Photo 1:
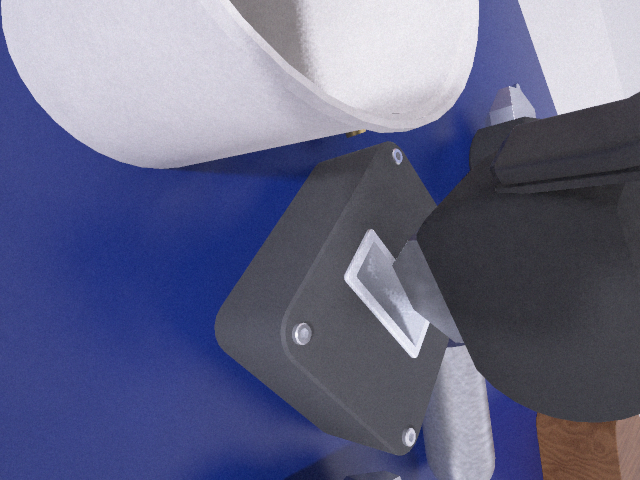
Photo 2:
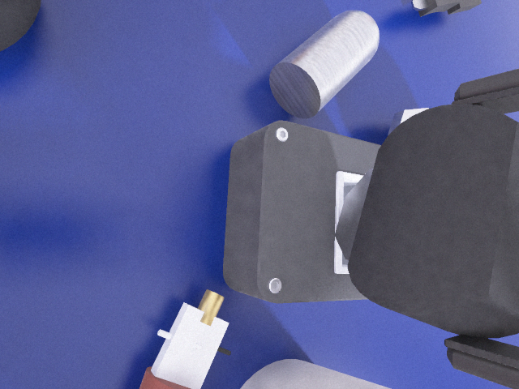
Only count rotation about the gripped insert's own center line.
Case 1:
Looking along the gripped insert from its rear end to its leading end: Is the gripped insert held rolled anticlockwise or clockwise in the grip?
clockwise
